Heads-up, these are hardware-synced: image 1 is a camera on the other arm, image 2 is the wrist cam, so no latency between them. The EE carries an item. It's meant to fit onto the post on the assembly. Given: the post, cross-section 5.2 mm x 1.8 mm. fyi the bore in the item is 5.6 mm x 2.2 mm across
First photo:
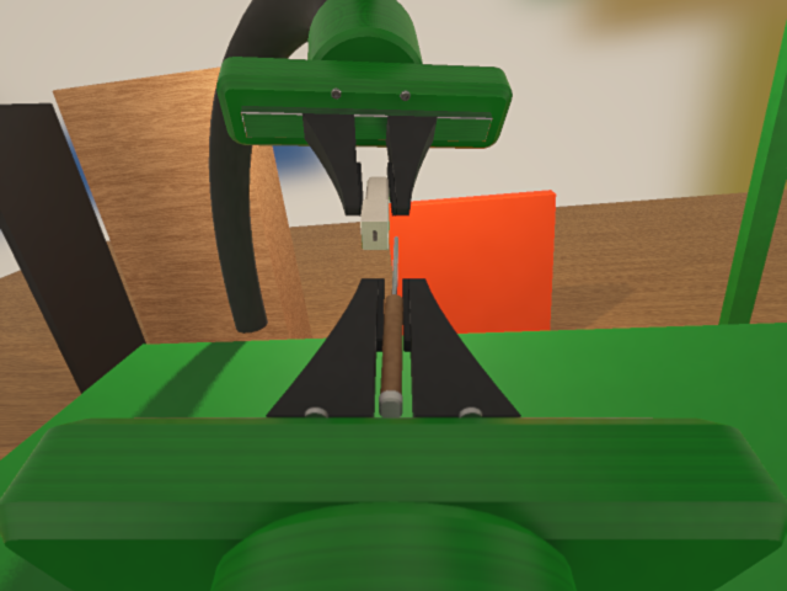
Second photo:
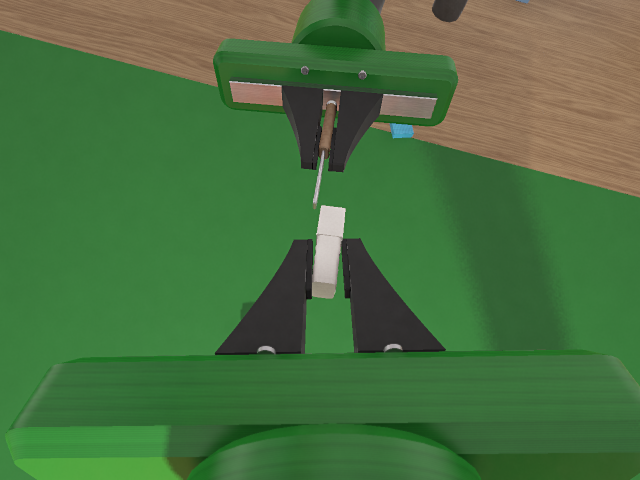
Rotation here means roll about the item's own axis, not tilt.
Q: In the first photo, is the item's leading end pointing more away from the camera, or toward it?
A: toward
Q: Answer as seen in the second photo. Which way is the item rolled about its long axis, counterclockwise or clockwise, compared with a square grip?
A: clockwise
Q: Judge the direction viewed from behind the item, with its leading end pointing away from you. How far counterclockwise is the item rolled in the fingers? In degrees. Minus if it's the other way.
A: -5
